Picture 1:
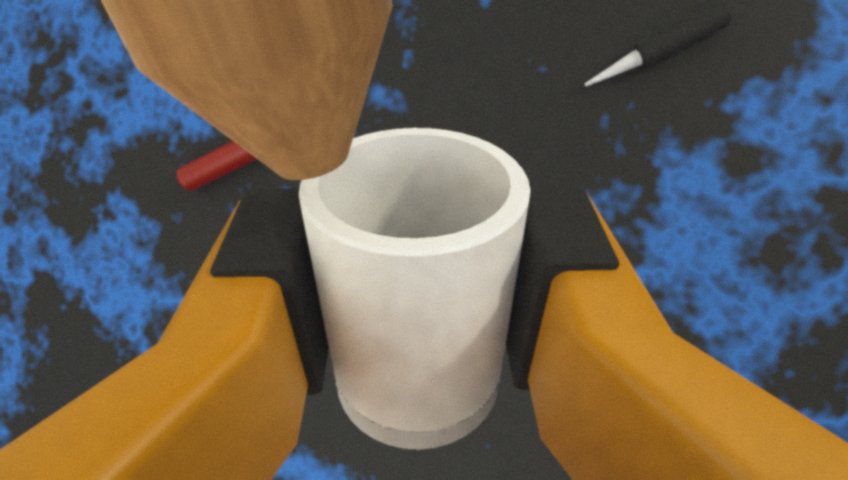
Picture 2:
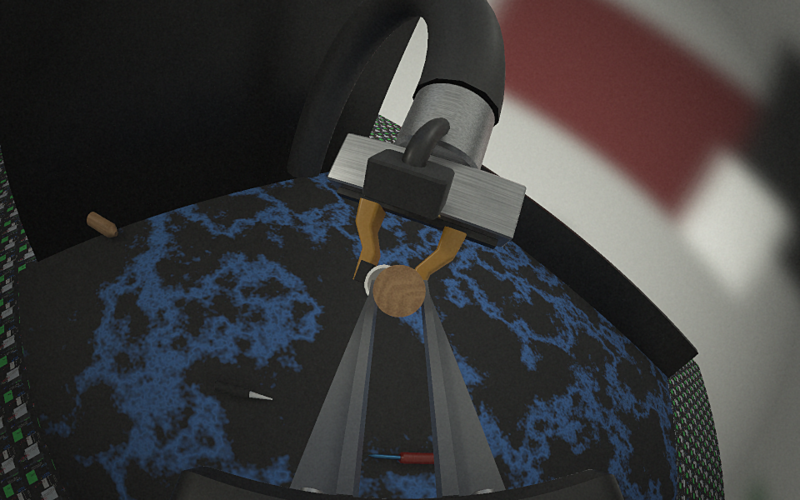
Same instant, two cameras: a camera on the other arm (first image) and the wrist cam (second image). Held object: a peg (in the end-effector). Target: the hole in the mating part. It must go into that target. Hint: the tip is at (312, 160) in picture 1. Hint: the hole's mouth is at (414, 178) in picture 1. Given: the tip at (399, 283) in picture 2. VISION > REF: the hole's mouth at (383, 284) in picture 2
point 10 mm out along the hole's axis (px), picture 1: (413, 96)
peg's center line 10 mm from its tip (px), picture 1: (280, 64)
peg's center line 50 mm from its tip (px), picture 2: (399, 288)
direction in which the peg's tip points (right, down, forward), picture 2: [0.00, 0.07, 1.00]
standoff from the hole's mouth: 5 mm
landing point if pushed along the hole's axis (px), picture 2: (400, 284)
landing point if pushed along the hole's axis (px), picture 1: (319, 201)

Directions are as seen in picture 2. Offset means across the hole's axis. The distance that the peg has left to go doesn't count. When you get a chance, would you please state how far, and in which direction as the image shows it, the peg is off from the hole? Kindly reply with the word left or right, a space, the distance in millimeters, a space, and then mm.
right 11 mm

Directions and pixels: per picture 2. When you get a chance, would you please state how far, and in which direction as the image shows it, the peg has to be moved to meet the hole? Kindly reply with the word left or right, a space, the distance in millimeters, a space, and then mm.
left 11 mm

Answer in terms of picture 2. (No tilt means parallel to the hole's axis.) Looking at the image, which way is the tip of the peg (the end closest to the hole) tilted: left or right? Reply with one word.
left

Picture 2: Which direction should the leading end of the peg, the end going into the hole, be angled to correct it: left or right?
right

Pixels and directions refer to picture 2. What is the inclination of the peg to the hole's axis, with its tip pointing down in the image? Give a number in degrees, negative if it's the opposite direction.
-4

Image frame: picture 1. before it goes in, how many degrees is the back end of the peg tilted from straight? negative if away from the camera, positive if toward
-2°

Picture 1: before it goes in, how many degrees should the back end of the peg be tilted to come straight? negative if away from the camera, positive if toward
+2°
